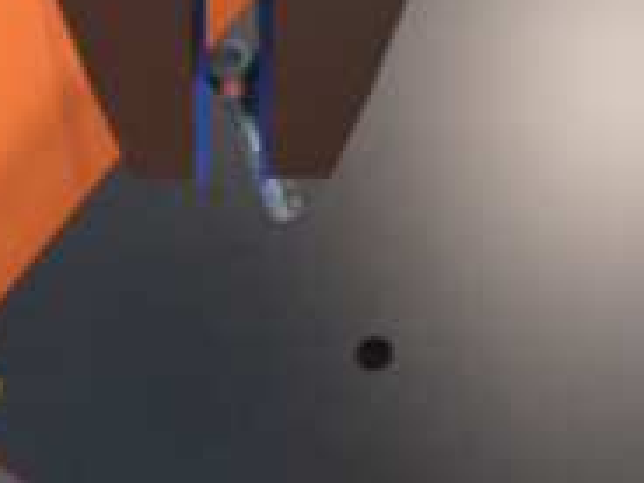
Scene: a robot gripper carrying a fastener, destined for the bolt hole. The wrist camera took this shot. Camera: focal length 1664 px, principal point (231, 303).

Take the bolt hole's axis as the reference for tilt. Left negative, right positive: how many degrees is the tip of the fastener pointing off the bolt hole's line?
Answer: 2°

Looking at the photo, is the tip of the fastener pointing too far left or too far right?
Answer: It's pointing too far right.

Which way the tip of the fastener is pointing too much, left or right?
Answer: It points too much to the right.

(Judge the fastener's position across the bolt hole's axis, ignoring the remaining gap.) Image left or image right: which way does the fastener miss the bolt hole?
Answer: Image left

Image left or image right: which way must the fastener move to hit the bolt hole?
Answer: Image right

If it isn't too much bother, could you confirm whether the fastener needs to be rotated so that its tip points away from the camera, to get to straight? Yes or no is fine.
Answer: Yes
